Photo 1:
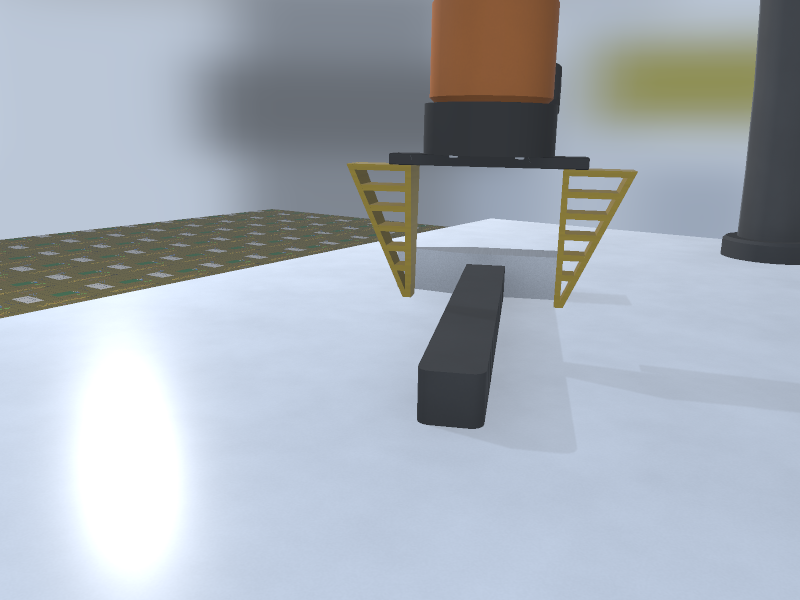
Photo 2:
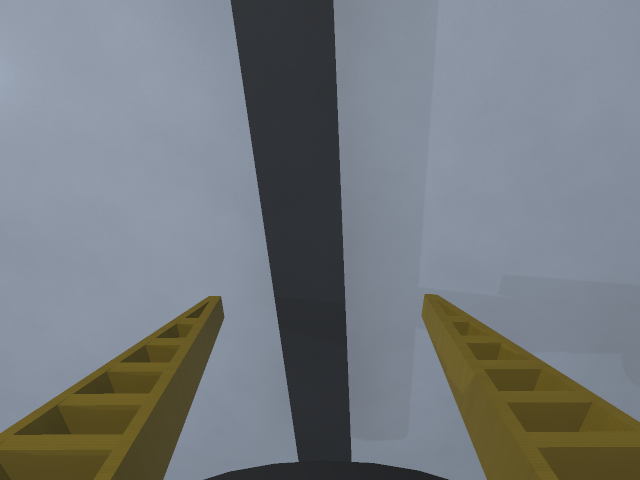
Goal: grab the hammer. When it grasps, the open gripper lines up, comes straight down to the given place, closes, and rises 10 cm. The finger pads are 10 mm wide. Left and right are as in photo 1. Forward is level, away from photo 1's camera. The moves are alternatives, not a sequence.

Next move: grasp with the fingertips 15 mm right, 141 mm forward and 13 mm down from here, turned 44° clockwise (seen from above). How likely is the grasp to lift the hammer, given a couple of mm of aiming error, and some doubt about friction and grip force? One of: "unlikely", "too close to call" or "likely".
too close to call

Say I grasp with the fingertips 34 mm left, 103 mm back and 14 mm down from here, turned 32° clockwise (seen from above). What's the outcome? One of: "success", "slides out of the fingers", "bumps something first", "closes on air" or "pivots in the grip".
slides out of the fingers

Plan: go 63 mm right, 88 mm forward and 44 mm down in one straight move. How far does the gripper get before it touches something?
About 49 mm
